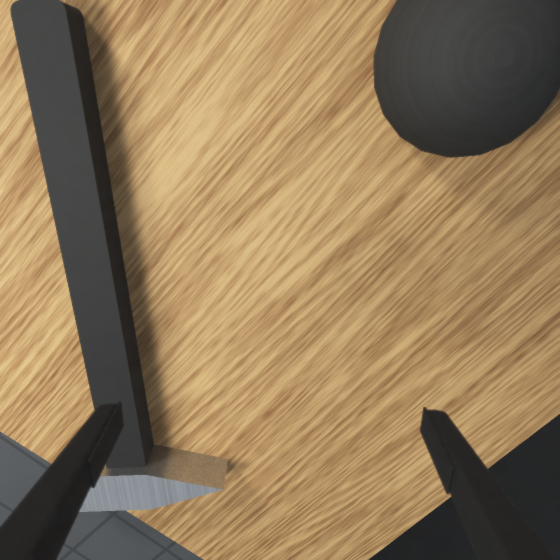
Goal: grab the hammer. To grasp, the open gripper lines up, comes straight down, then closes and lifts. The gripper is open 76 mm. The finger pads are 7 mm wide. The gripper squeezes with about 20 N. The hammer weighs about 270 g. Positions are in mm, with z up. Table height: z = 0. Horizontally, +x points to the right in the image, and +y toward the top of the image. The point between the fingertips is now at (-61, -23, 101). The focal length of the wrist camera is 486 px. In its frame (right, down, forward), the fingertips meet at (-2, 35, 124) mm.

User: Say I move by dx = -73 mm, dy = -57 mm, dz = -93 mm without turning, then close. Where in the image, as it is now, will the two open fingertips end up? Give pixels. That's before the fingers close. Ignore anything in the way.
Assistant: (41, 395) and (201, 398)

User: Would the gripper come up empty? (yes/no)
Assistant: no

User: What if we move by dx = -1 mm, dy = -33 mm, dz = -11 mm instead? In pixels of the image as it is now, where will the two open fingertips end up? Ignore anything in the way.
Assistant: (141, 483) and (395, 487)
